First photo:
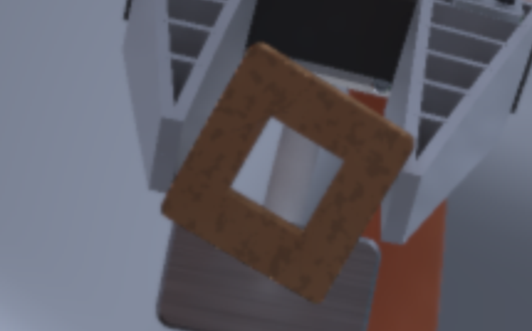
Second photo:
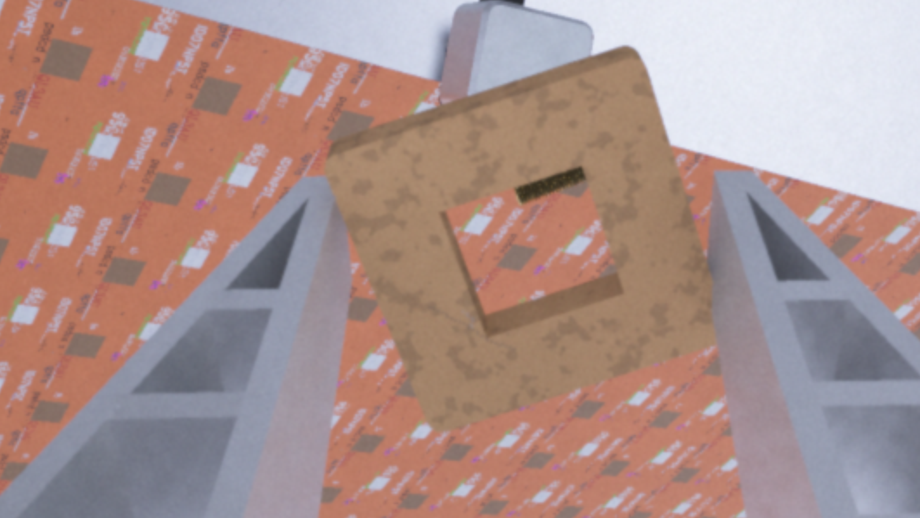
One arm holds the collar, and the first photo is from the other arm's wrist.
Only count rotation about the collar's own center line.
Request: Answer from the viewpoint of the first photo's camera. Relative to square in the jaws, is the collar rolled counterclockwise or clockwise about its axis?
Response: Clockwise
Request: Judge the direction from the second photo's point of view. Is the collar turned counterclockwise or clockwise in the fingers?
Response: Counterclockwise
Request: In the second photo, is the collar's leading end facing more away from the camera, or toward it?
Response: Away
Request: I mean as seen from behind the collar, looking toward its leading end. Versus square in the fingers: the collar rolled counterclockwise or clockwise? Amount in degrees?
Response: Counterclockwise, 17°
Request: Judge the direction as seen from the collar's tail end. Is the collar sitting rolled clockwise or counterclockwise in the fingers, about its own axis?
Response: Counterclockwise
